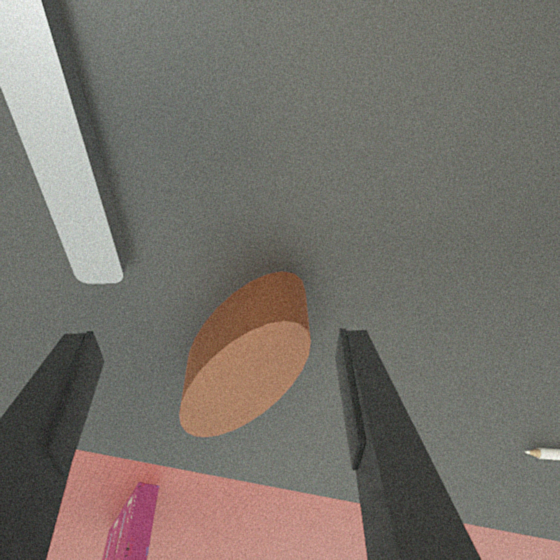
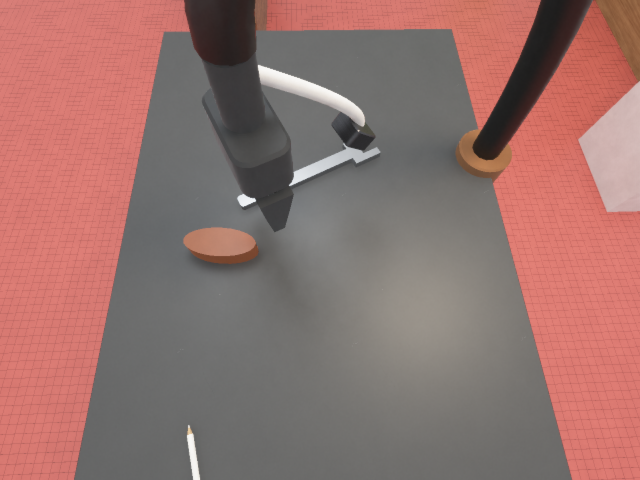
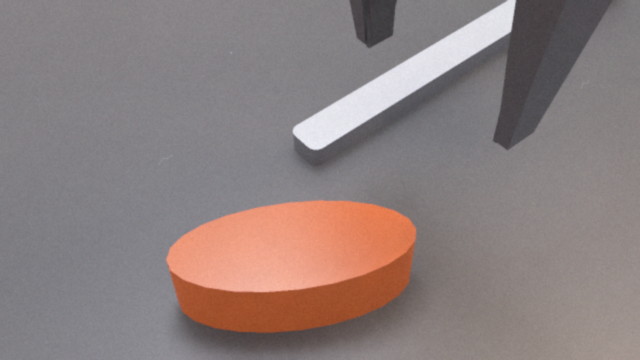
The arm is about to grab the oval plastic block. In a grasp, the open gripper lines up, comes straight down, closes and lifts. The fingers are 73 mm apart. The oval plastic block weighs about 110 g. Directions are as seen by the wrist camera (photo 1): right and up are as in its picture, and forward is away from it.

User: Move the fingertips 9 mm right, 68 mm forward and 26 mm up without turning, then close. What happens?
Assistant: A finger catches its edge, and pushes it aside.

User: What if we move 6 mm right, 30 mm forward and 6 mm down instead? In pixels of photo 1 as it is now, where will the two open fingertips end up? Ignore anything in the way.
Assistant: (146, 351) and (342, 349)

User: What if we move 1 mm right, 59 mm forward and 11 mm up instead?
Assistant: (154, 300) and (322, 298)

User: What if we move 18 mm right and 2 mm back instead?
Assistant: (156, 346) and (395, 344)

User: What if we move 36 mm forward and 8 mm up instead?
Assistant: (136, 310) and (325, 308)

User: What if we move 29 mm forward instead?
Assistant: (130, 334) and (327, 332)

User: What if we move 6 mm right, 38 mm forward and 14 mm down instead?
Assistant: (154, 368) and (341, 365)

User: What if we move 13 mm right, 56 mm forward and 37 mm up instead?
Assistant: (181, 240) and (350, 239)
